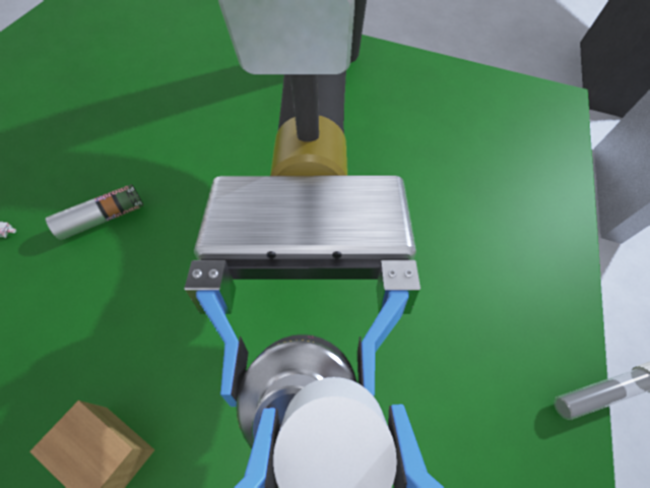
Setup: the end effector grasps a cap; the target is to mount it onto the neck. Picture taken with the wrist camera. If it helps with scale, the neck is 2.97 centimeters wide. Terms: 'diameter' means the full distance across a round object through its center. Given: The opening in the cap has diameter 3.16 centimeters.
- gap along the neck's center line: 2.0 mm
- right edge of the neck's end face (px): [332, 433]
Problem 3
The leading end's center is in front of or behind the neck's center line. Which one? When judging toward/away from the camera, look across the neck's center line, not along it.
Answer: in front
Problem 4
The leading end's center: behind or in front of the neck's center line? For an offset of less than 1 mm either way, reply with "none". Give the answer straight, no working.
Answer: in front
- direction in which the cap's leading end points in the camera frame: [0.01, 0.09, 1.00]
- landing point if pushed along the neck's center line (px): [333, 427]
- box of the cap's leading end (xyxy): [283, 377, 385, 483]
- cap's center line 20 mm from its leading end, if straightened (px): [334, 457]
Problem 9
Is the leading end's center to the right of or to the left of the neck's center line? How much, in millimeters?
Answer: right, 14.4 mm
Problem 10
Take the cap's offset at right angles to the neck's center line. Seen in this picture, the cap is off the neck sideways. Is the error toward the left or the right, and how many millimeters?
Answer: Toward the right, 14.4 mm
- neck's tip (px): [292, 429]
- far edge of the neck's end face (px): [288, 470]
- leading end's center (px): [333, 430]
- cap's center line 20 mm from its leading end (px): [334, 457]
